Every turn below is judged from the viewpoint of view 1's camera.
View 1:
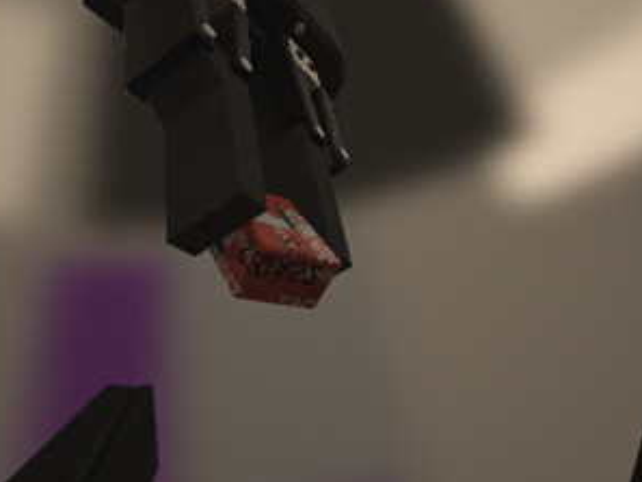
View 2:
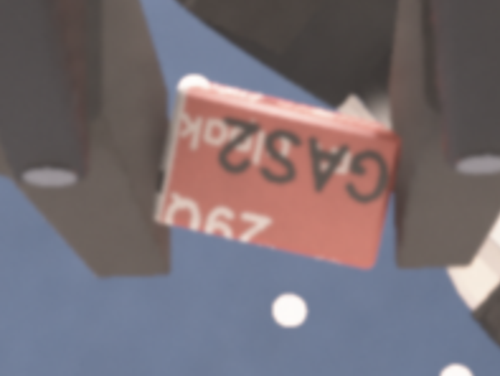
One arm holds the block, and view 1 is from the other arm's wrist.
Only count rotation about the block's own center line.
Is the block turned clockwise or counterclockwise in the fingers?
counterclockwise
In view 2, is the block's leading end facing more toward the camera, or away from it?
away
